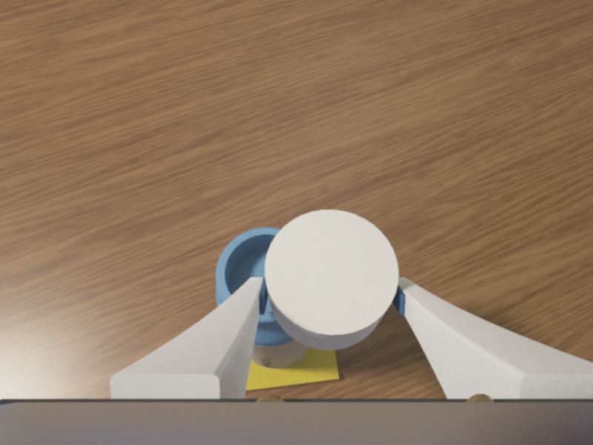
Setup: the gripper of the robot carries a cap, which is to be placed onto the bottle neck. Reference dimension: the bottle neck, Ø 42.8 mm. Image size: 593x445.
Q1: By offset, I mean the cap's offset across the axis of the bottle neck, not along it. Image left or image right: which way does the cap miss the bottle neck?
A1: Image right

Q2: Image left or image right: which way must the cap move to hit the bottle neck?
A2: Image left

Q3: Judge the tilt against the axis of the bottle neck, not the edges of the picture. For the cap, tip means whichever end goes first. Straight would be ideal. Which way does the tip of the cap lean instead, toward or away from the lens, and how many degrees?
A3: Toward the lens, 2°

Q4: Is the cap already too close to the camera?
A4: Yes

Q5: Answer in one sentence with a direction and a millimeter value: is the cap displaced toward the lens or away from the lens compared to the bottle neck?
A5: It is displaced 9 mm toward the lens.
